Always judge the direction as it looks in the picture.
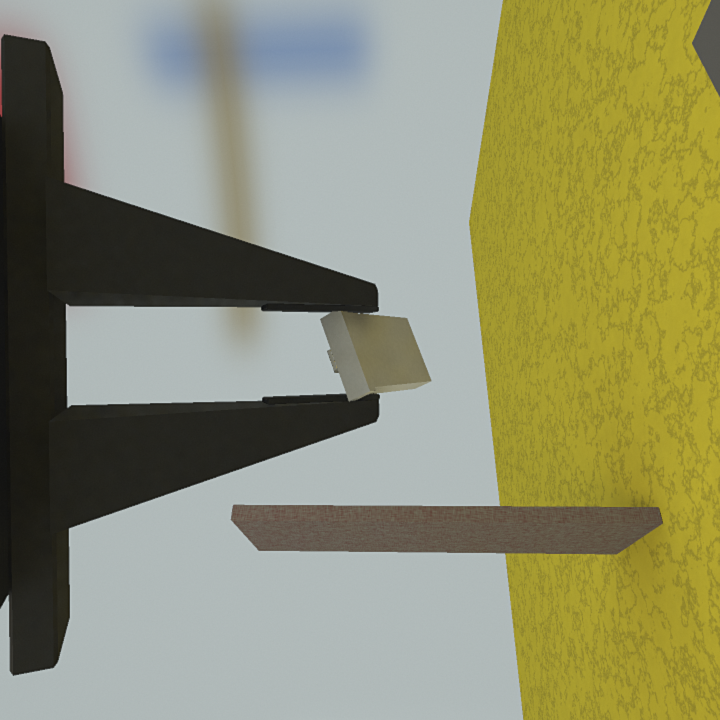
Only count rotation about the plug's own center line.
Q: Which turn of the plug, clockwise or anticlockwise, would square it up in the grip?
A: clockwise
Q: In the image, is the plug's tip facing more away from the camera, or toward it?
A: away
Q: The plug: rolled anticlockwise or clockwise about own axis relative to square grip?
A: anticlockwise
